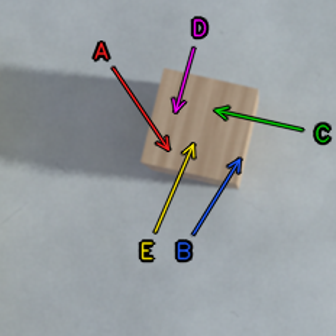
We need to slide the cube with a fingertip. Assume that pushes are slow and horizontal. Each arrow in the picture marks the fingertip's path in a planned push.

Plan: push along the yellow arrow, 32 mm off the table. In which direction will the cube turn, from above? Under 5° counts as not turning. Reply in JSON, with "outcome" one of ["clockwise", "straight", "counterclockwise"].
{"outcome": "straight"}
